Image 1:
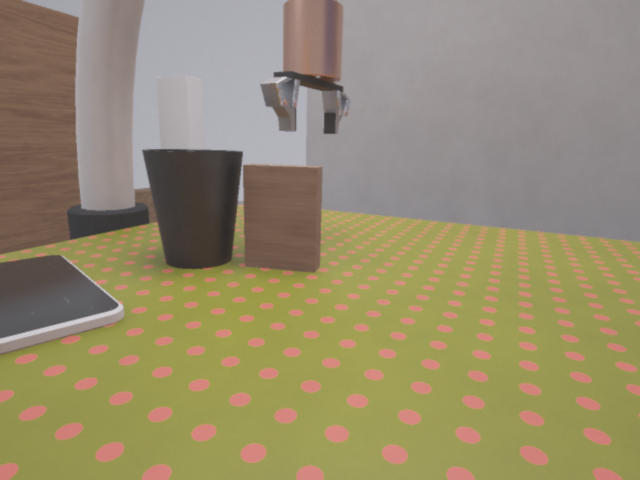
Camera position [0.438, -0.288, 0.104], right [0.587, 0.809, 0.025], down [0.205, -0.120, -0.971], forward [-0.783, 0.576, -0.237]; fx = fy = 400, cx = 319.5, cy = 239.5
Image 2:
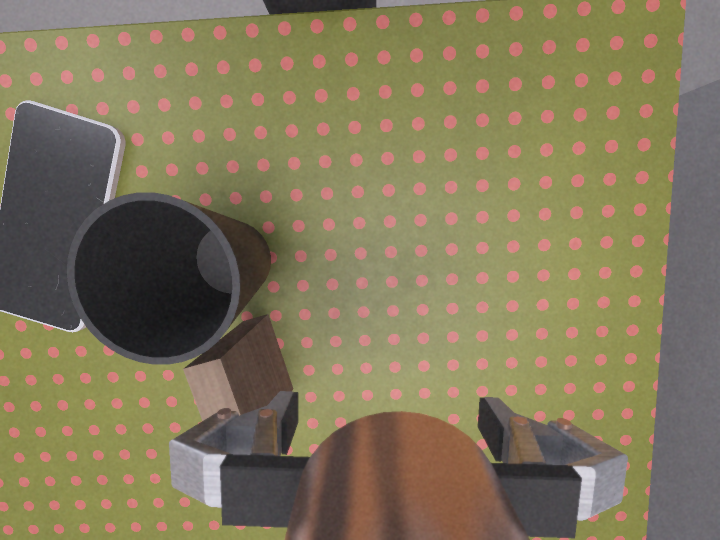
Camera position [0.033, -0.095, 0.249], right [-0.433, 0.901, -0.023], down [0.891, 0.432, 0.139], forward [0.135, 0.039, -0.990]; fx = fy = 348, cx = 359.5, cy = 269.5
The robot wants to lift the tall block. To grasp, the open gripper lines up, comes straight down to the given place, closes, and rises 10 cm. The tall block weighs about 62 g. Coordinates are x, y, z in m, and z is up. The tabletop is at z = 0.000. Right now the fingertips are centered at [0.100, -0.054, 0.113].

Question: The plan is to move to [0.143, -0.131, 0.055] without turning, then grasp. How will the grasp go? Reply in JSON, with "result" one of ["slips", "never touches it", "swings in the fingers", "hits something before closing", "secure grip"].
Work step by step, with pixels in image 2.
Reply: Open fingertips: [169, 362] and [295, 365]
Their height above the table: 0.055 m
Way in: clear.
The fingers overlap it by 0.030 m from their tips.
Width at the pads: 0.024 m
Once gripped, the pads press on it head-on.
Weight: about 62 g
Center of mass: [249, 380], 0.017 m horizontally from the middle of where it's gripped
The pads can hold that.
Answer: {"result": "secure grip"}

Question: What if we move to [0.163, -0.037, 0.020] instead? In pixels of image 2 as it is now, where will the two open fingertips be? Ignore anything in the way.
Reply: [309, 422] and [415, 425]

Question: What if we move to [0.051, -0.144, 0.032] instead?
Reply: [225, 211] and [346, 213]

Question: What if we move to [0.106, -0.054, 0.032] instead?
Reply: [319, 349] and [434, 352]

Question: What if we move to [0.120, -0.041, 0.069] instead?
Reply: [320, 404] and [456, 408]
